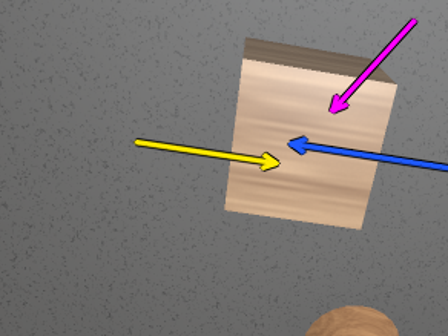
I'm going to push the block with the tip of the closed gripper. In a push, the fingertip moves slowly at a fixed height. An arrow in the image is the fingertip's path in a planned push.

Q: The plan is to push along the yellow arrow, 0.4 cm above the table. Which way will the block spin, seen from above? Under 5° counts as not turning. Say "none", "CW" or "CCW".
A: CCW
